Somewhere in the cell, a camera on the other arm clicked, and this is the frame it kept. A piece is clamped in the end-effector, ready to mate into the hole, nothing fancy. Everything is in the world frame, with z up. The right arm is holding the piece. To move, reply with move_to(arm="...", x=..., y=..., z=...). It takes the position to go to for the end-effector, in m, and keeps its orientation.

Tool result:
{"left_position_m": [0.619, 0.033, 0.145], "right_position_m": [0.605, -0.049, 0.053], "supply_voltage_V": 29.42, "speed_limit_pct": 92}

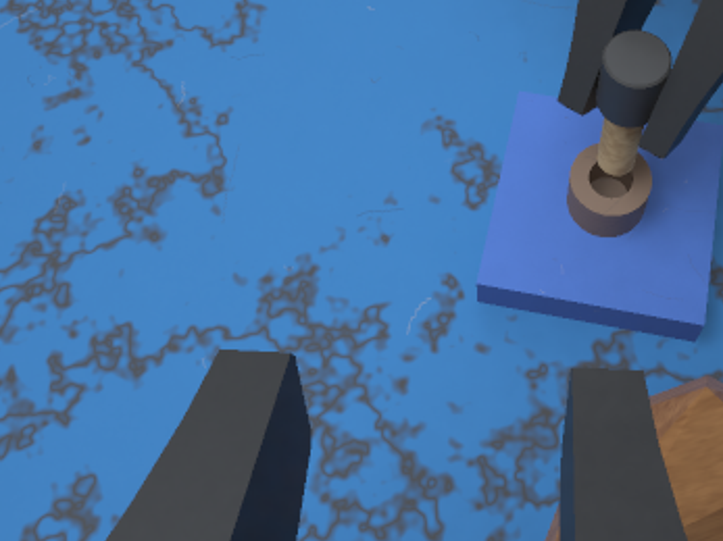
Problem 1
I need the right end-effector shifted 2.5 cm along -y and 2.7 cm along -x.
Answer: move_to(arm="right", x=0.578, y=-0.074, z=0.053)
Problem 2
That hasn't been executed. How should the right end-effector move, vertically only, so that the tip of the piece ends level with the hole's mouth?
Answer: move_to(arm="right", x=0.605, y=-0.049, z=0.046)
